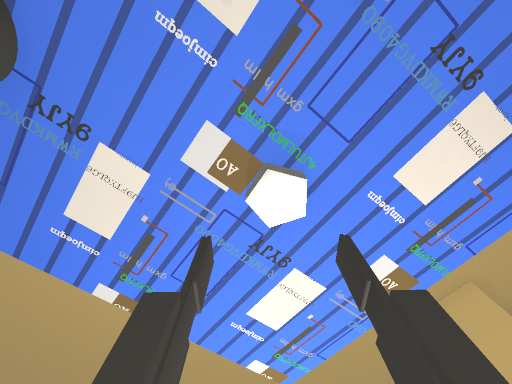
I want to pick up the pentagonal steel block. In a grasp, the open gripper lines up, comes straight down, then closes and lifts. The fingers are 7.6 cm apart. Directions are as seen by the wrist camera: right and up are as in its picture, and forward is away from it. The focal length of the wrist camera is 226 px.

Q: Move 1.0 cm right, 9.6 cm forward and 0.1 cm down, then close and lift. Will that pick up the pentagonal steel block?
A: No.

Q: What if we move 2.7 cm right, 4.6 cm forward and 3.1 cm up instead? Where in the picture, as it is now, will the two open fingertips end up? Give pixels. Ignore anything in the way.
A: (257, 197) and (350, 195)

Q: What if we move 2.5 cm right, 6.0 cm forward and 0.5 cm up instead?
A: (253, 225) and (340, 224)

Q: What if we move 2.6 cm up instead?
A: (212, 207) and (337, 205)

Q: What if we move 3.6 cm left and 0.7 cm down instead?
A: (154, 259) and (278, 258)

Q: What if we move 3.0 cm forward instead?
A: (220, 238) and (322, 237)

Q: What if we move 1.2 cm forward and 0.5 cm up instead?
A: (216, 236) and (330, 235)

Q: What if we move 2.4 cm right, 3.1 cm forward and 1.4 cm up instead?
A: (252, 220) and (354, 219)

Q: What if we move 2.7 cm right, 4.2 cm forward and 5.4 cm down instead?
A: (256, 302) and (351, 302)
